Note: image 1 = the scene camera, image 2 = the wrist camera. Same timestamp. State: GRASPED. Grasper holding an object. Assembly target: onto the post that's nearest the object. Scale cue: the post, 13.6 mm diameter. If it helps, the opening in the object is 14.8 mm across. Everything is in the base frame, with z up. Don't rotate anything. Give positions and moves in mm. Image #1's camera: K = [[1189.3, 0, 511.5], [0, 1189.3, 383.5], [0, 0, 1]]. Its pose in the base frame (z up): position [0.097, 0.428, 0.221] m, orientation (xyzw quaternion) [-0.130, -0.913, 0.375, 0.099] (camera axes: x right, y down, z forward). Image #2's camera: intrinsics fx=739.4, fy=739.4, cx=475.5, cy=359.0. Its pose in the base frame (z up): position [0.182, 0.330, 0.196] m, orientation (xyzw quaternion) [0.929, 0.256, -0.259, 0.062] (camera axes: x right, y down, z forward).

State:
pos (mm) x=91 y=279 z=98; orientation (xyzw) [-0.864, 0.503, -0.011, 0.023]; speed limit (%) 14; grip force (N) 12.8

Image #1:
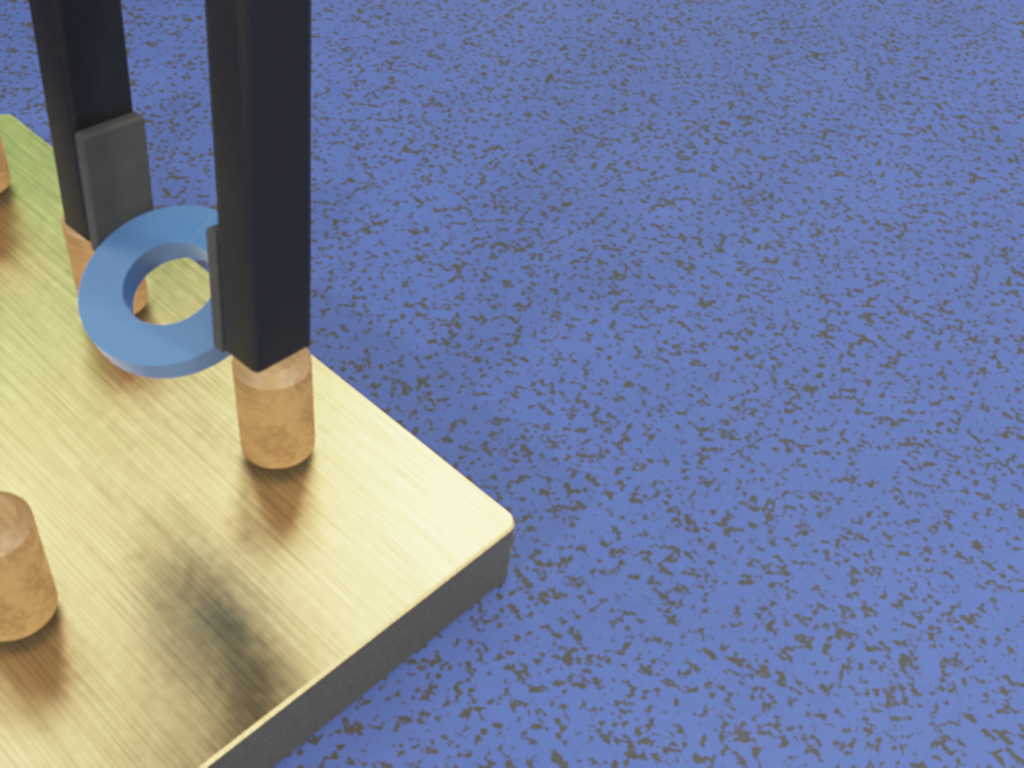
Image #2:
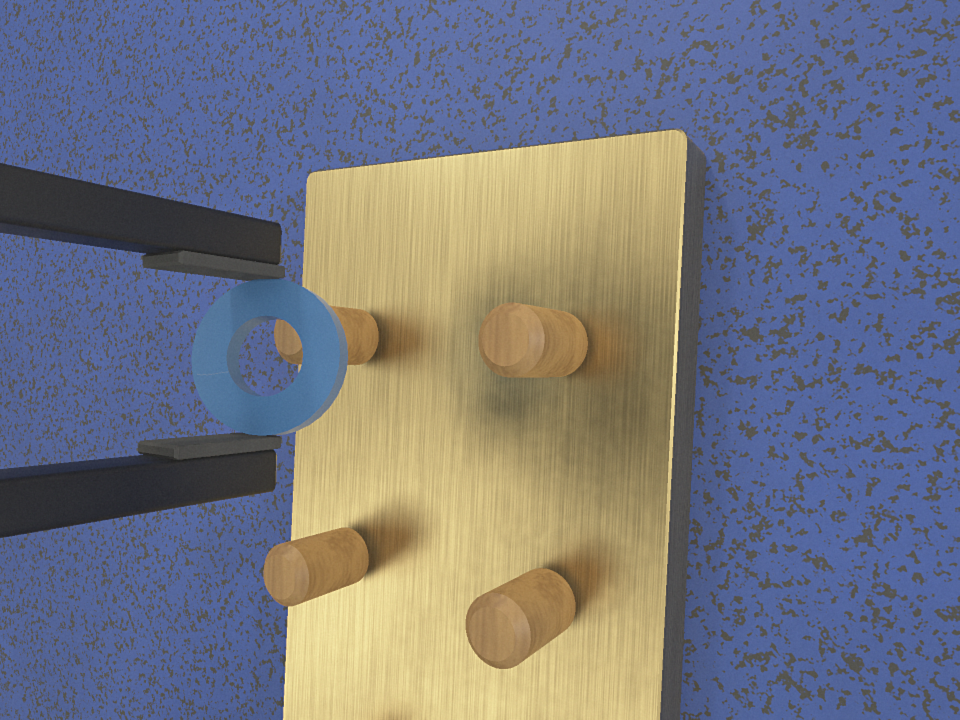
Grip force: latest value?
12.8 N
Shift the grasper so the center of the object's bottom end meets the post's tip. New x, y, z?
x=77 y=278 z=82
